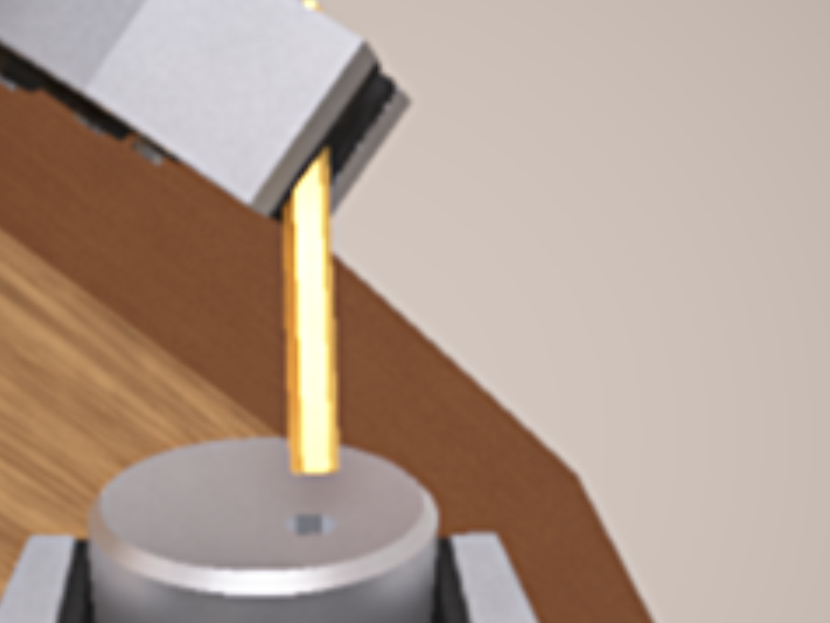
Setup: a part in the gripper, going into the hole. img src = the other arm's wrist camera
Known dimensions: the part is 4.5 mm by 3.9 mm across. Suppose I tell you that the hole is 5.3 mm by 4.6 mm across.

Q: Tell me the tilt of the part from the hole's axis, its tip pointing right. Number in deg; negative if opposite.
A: 2
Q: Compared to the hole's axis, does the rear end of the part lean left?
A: yes
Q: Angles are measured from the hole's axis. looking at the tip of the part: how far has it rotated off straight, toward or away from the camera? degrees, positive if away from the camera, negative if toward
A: -22°
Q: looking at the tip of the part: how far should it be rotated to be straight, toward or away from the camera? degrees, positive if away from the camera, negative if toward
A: +22°
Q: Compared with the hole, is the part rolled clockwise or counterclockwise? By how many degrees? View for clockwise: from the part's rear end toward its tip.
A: Hard to tell from this view: somewhere between 17° clockwise and 17° counterclockwise. I'd look again from closer, or from another side.
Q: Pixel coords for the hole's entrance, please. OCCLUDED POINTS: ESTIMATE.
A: x=311, y=524
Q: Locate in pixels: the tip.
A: x=314, y=472
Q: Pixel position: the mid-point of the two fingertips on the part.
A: x=336, y=149
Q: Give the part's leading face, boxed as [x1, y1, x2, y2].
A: [291, 472, 337, 473]
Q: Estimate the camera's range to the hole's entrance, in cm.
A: 11.0 cm
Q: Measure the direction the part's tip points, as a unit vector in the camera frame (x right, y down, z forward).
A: [0.03, 1.00, -0.02]
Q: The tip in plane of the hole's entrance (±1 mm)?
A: no
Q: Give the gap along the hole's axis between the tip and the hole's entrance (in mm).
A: 6 mm
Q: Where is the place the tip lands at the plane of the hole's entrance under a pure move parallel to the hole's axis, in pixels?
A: x=313, y=531
